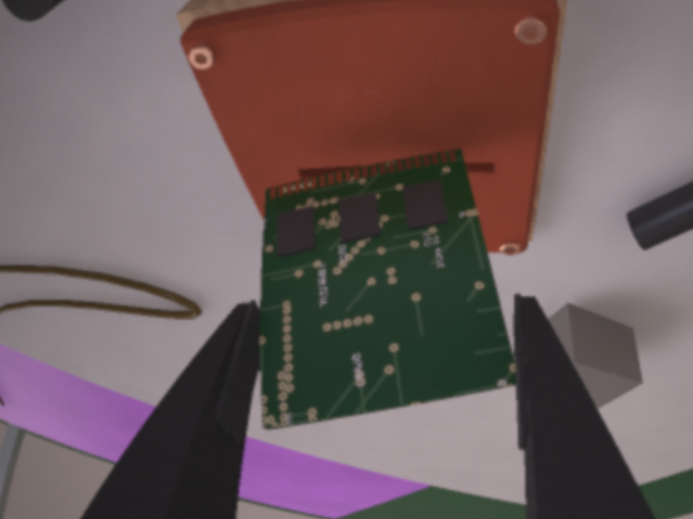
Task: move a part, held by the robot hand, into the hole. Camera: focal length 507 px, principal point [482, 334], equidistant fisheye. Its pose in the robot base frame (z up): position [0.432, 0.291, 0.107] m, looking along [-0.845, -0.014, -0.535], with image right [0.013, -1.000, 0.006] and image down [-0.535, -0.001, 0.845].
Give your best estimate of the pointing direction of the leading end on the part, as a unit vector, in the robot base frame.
[0.12, 0.19, -0.97]
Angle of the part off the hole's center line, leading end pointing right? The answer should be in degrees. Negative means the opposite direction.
-11
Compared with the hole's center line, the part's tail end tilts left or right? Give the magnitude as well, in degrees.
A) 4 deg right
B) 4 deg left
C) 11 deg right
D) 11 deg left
C
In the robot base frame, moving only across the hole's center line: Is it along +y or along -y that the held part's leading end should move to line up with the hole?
-y
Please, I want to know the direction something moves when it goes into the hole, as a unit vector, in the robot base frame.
[0.10, 0.00, -0.99]
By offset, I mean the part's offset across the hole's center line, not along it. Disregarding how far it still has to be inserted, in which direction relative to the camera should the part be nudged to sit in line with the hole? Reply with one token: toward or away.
away
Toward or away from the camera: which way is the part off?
Toward the camera
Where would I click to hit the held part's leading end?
[361, 168]
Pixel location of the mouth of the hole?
[394, 170]
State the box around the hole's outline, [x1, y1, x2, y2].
[299, 164, 494, 179]
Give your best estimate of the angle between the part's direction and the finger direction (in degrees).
15 deg
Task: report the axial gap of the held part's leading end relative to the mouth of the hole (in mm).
5 mm
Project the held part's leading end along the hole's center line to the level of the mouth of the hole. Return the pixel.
[364, 154]
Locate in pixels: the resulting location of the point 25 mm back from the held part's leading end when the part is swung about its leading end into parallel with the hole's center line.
[345, 256]
